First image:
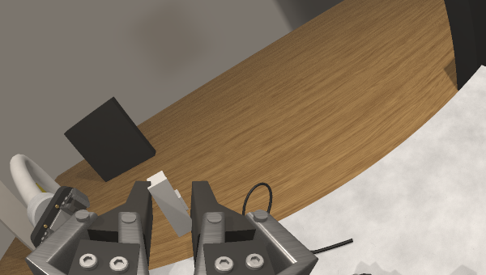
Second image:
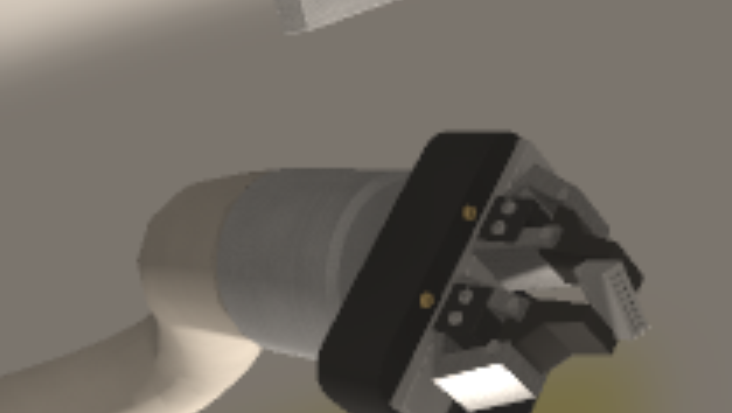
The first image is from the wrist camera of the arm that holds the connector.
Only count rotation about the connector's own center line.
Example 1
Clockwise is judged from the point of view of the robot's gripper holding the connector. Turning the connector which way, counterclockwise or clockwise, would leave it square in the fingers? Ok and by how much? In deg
clockwise, 29°
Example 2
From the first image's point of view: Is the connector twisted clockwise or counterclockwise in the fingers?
counterclockwise
